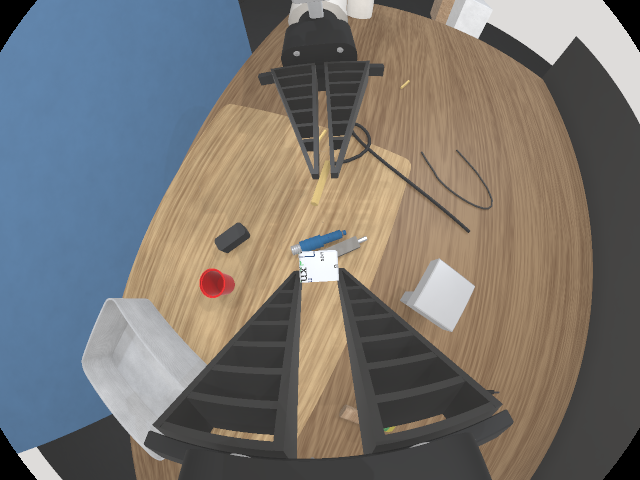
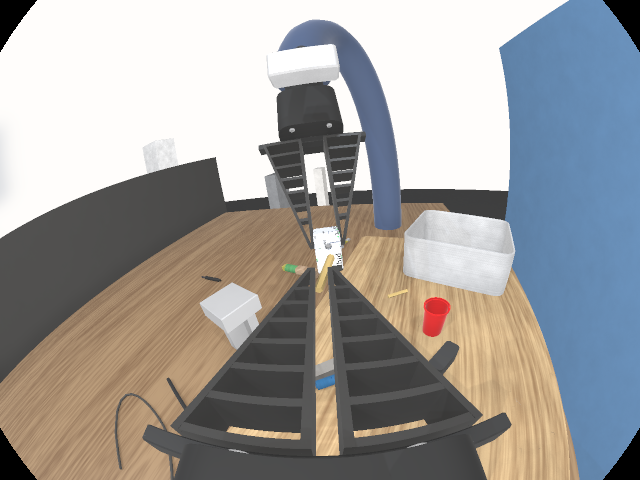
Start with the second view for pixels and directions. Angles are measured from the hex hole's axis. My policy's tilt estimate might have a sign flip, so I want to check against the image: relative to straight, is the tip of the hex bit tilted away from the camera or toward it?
The tip is tilted toward the camera.
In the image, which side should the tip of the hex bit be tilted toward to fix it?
Left
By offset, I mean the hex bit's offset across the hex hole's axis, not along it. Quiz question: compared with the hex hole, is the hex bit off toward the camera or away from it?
Toward it
